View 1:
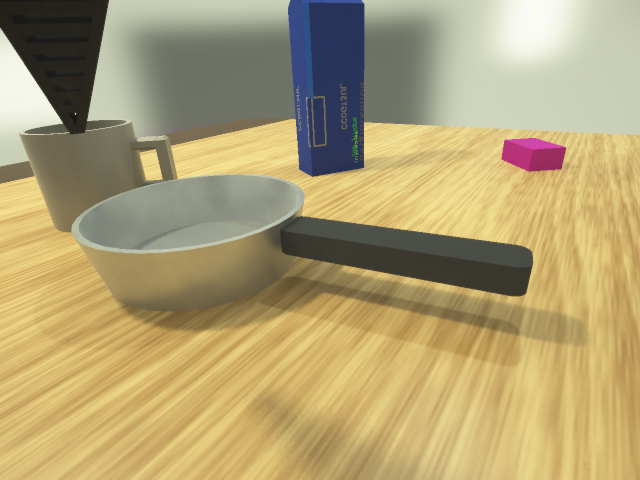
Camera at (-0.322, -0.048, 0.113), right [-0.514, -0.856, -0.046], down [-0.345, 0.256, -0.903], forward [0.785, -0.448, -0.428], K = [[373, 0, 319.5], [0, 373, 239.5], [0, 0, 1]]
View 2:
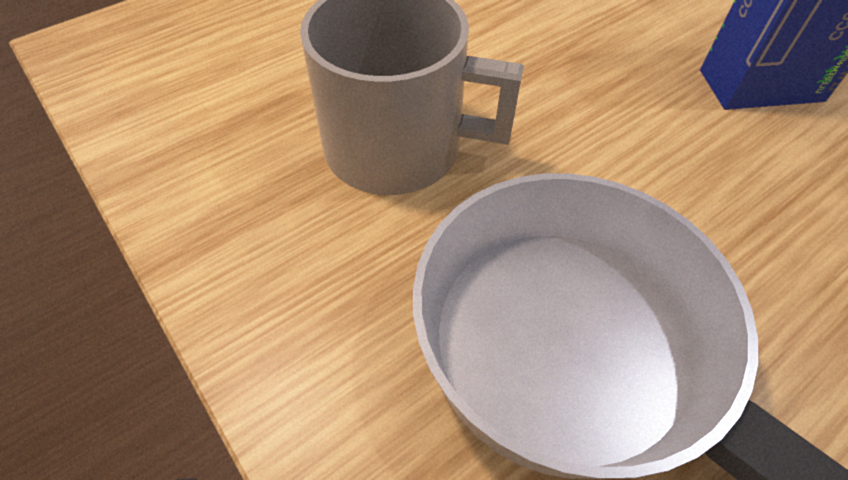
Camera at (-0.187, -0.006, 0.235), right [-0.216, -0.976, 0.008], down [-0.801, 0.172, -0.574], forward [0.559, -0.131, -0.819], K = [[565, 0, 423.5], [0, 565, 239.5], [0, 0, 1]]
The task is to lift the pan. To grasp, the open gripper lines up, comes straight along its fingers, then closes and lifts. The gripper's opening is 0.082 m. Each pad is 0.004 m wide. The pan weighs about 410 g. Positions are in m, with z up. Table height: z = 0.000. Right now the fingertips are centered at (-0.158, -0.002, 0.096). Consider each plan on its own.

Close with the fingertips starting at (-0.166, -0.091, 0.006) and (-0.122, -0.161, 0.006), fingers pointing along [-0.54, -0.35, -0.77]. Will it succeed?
No

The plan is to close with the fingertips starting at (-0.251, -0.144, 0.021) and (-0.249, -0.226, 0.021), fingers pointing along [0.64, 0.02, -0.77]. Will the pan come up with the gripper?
No

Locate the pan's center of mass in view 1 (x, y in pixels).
(215, 241)
